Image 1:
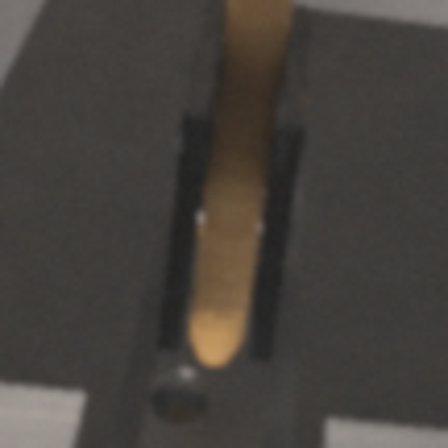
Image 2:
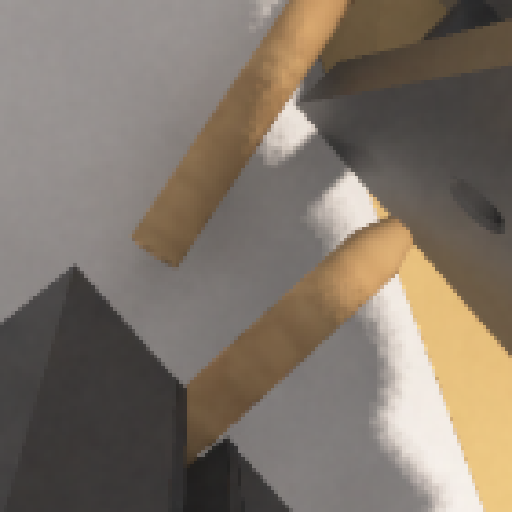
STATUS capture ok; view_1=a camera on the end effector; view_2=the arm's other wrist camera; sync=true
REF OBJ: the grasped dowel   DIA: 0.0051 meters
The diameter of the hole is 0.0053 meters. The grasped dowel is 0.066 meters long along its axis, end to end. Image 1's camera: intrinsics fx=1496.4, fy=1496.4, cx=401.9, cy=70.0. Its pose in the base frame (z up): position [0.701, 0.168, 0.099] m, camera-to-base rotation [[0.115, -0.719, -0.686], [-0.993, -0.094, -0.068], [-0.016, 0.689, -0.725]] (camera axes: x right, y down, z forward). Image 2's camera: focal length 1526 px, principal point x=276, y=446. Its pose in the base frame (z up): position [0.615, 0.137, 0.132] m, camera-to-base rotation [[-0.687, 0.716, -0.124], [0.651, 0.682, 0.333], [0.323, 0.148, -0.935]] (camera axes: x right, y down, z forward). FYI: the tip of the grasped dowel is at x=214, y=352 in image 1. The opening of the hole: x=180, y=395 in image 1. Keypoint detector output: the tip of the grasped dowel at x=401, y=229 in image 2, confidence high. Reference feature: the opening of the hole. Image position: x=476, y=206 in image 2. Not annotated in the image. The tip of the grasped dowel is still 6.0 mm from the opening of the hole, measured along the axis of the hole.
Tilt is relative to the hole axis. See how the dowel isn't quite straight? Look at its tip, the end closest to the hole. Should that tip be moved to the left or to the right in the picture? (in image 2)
Left
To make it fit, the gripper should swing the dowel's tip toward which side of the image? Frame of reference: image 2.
Left
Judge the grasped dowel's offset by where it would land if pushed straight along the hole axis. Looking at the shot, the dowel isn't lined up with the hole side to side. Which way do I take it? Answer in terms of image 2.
Right
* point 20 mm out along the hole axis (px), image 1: x=183, y=269
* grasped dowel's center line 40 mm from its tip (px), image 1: x=254, y=43
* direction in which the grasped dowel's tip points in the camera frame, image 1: [-0.16, 0.74, 0.65]
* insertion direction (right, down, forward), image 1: [-0.12, 0.72, 0.69]
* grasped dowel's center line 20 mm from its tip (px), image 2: x=226, y=389
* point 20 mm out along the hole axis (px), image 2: x=314, y=374
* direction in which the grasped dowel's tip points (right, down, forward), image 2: [0.73, -0.68, 0.10]
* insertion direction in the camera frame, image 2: [0.69, -0.72, 0.12]
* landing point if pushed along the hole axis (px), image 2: x=449, y=179
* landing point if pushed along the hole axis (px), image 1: x=212, y=388
